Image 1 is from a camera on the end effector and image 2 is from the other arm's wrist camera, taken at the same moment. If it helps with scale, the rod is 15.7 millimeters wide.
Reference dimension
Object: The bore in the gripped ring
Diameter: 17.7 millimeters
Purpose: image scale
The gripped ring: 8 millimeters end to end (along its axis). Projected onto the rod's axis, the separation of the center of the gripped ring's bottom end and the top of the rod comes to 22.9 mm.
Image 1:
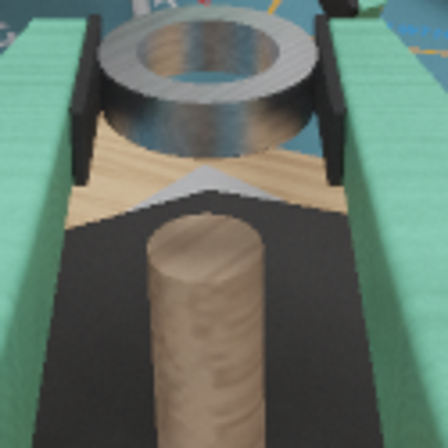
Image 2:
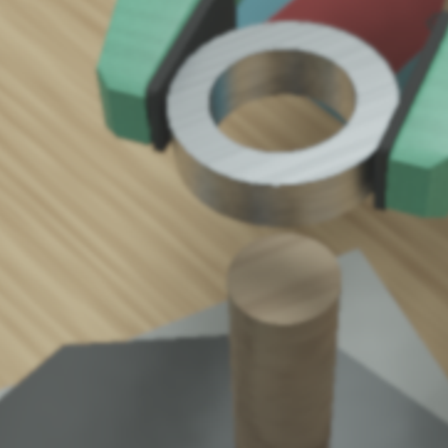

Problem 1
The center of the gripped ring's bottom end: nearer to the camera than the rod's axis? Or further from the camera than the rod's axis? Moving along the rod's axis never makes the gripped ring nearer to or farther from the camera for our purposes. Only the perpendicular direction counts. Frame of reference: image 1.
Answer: Nearer
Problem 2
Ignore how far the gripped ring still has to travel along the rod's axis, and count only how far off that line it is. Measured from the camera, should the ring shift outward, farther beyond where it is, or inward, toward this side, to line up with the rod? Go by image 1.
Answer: Outward
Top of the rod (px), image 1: (204, 246)
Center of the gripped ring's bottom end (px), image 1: (207, 104)
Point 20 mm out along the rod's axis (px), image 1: (200, 117)
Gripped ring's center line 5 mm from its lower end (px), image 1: (207, 68)
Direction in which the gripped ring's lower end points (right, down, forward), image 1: [0.00, 0.91, 0.42]
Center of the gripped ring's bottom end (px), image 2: (283, 146)
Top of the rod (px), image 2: (284, 277)
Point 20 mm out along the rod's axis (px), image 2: (285, 175)
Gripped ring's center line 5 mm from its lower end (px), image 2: (282, 115)
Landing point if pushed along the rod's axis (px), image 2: (282, 266)
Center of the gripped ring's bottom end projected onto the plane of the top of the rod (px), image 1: (212, 254)
